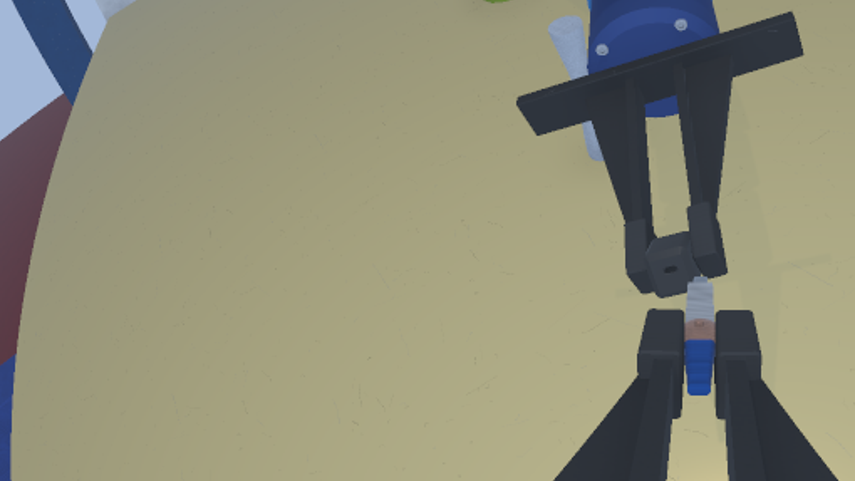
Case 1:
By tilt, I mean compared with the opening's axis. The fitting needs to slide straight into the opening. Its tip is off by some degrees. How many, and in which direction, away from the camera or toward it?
4 degrees, away from the camera.

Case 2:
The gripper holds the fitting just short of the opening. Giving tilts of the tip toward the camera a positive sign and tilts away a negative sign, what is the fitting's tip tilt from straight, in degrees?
-4°

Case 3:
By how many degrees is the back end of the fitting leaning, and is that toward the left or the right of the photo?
3°, toward the right.

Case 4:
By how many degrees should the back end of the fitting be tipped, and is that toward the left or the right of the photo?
3°, toward the left.

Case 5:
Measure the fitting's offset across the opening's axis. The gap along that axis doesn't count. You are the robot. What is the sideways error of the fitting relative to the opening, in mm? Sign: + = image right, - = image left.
+8.8 mm

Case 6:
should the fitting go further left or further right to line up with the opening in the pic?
further left

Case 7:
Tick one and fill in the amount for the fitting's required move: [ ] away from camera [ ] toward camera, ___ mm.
Away from camera, 4.7 mm

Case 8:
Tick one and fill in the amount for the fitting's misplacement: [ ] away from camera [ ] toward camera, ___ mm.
Toward camera, 4.7 mm
